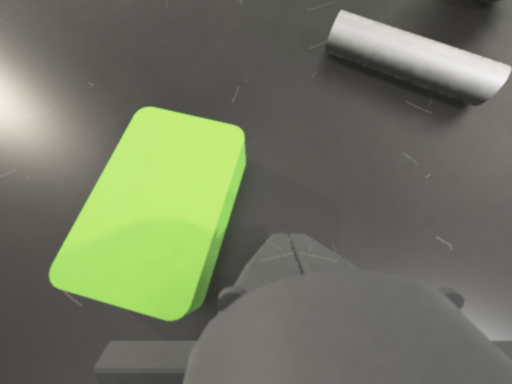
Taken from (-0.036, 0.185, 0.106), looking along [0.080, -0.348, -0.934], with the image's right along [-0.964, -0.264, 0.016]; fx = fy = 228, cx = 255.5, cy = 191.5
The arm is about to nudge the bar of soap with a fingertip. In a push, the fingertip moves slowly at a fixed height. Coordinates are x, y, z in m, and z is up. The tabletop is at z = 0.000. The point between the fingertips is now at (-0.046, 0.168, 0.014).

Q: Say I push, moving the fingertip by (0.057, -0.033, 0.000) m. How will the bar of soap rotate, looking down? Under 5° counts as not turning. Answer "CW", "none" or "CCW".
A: CCW
